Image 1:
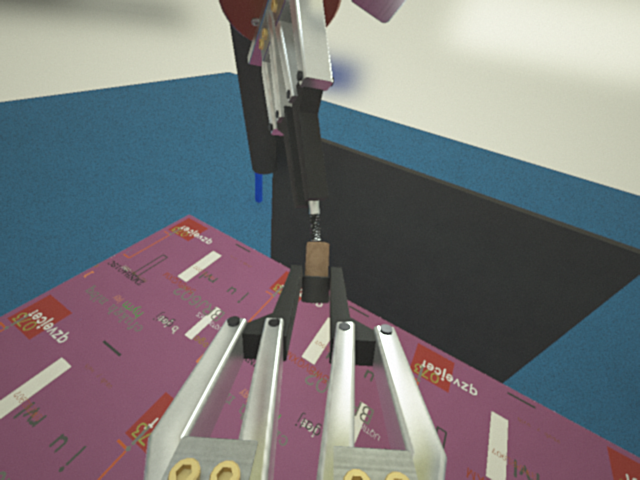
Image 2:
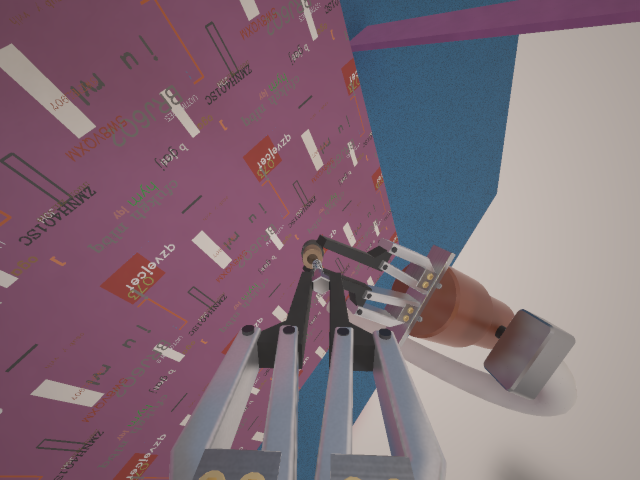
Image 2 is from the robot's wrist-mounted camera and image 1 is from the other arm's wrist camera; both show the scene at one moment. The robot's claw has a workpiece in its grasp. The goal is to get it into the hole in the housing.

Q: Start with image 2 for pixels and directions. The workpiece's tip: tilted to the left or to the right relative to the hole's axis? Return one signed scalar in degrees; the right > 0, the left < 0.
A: -4

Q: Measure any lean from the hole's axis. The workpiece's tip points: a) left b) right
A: a

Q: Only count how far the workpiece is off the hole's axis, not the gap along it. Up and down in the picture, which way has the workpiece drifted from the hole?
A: Down

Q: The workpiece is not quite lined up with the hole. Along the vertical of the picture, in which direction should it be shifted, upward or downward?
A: Upward

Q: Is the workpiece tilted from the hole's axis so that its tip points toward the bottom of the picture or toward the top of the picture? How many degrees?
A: 9 degrees up

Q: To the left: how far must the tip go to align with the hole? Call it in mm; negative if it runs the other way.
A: 3

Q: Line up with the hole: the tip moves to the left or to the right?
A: left
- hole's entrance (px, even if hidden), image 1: (318,243)
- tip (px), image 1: (316,240)
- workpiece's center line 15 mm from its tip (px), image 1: (314,213)
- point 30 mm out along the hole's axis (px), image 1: (320,192)
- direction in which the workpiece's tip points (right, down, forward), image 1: [0.07, 1.00, 0.01]
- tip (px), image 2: (316,263)
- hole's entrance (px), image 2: (312,259)
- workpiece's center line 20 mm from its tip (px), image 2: (319,277)
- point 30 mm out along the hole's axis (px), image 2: (312,271)
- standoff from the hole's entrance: 1 mm
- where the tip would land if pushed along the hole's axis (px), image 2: (316,263)
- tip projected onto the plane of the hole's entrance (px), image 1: (316,242)

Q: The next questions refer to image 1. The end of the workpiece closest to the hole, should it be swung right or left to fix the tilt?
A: It should be swung left.

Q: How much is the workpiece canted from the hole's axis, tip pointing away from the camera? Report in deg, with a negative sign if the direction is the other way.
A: 7

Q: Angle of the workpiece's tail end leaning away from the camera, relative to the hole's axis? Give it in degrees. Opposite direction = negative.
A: -7
